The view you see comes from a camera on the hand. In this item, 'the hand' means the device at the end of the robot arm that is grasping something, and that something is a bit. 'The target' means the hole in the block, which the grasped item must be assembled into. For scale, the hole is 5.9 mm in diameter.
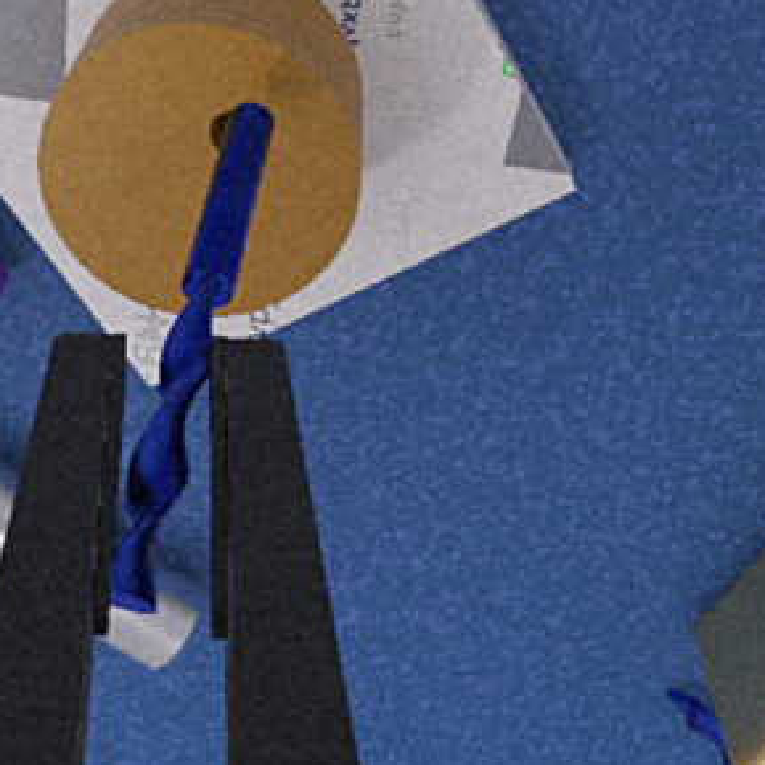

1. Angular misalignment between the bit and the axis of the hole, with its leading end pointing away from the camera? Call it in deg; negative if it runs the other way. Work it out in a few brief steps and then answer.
If it were straight, the bit would be seen about 24° from end-on
It's seen about 38° from end-on
Its rear end leans 38 - 24 = 14° away from the camera, so its leading end points towards the camera
So: -14
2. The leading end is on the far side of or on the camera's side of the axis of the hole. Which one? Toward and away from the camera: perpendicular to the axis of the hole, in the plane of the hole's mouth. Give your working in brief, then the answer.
Leading end at (252, 118), hole at (232, 133)
Gap along the axis ≈ 6.0 mm
Pushed straight in, it lands at (256, 98)
Its miss has a component of 38.9 px towards the camera
Scale that way ≈ 7.48 px/mm
Offset = 38.9 / 7.48 = 5.2 mm
So: Camera's side
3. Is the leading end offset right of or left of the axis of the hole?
Right
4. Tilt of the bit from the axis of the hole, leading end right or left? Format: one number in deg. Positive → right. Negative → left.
+2
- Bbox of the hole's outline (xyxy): [208, 111, 255, 154]
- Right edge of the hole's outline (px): (255, 138)
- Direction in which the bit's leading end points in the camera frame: [0.20, -0.71, 0.68]
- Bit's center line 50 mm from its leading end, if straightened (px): (203, 360)
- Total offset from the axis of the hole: 5.6 mm
